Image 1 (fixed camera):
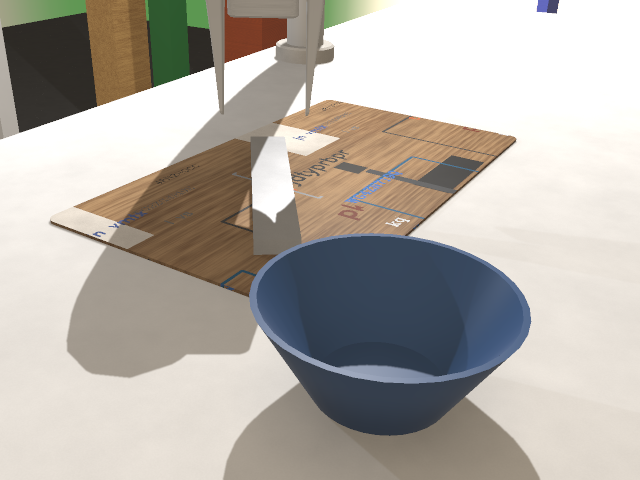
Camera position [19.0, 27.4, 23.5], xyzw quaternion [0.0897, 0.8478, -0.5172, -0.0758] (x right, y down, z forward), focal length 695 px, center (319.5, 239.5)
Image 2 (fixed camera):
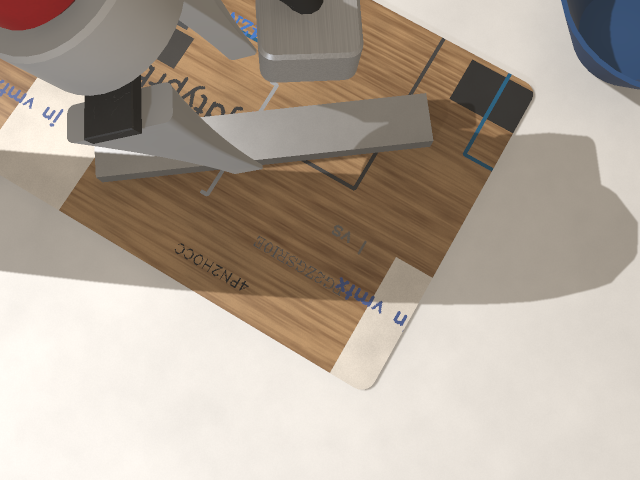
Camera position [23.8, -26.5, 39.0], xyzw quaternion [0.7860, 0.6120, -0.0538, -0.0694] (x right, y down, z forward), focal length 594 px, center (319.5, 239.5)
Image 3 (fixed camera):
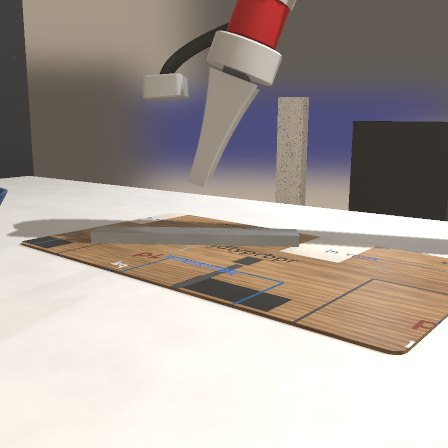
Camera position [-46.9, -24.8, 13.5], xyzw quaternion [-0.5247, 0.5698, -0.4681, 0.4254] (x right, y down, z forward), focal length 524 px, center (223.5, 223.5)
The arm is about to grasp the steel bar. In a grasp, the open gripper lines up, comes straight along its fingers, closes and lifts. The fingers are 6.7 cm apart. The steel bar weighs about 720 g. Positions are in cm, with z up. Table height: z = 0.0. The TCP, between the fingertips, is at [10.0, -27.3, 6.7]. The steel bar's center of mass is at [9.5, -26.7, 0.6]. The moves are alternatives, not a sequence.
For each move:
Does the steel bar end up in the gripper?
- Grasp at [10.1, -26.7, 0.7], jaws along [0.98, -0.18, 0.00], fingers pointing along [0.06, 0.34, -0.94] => Yes
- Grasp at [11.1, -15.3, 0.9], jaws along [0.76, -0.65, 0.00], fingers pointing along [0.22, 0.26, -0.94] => No
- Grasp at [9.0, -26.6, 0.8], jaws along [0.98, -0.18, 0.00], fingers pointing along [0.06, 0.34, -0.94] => Yes
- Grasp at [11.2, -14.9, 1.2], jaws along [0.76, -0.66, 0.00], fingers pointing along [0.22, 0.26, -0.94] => No
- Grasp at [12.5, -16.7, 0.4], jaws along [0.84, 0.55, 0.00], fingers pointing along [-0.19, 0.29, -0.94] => No
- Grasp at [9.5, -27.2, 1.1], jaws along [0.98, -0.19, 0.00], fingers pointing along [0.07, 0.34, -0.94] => Yes
